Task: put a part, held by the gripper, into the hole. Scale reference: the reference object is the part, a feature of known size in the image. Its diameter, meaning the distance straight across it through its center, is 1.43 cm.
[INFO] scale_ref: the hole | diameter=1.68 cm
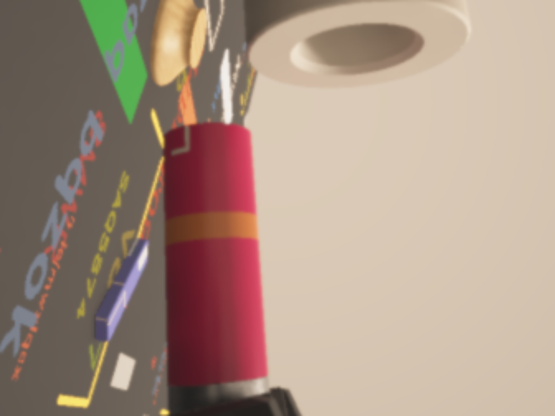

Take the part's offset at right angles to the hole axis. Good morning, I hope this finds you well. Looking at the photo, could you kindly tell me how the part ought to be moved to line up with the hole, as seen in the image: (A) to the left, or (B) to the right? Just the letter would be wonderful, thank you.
B

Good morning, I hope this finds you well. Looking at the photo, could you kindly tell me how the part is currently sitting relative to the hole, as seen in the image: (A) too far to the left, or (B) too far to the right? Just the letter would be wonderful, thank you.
A

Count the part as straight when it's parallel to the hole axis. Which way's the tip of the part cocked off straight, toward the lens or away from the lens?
Away

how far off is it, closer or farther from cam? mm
farther, 13.7 mm
